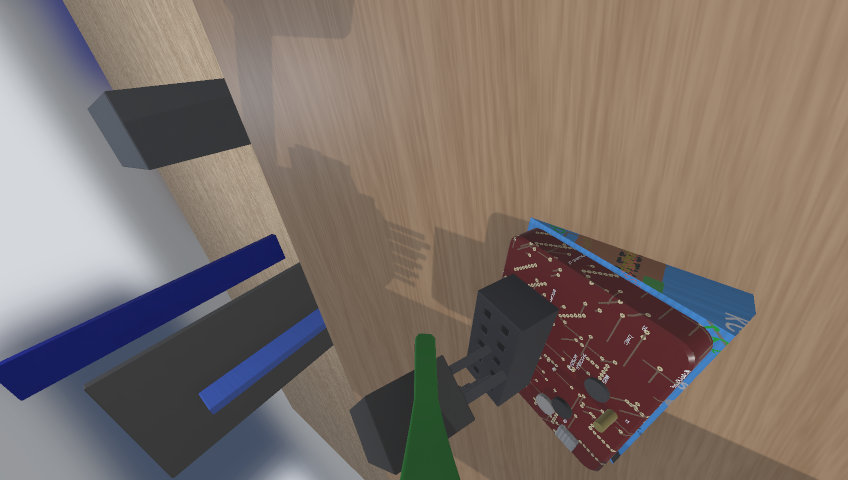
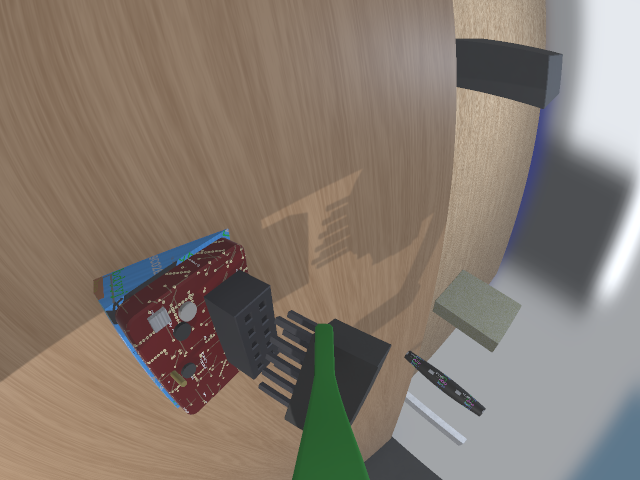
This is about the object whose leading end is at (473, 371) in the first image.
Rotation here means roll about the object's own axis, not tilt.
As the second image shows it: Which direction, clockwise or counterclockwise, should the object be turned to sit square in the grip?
Counterclockwise

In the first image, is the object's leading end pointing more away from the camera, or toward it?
Away

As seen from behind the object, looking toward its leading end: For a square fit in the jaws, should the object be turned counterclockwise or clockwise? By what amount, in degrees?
Counterclockwise, 26.0 deg
